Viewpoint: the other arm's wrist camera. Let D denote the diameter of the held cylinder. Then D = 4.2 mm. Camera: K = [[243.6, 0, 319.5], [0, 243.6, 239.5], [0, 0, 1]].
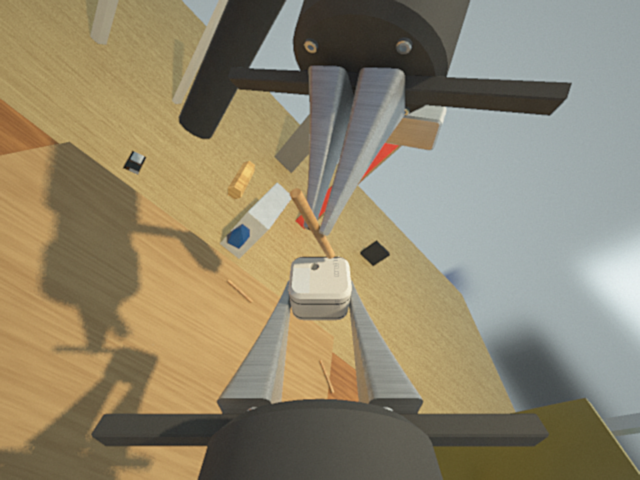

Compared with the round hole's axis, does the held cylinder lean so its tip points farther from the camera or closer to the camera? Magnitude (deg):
14° farther

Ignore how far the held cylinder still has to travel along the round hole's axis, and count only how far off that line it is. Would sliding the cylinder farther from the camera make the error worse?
Yes

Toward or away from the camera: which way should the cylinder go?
Toward the camera

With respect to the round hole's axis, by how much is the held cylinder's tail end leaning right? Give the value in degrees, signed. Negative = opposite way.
-17

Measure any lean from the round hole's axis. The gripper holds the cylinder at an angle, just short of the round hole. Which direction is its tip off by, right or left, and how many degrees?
Right, 17 degrees
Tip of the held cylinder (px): x=330, y=255
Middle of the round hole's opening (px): x=314, y=266
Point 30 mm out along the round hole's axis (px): x=313, y=218
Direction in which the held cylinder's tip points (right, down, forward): [0.30, 0.51, 0.81]
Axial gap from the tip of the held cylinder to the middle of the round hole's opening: 3.1 mm
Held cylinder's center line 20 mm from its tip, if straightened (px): x=331, y=223
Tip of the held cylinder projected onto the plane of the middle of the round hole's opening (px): x=330, y=259
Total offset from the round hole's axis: 9.1 mm
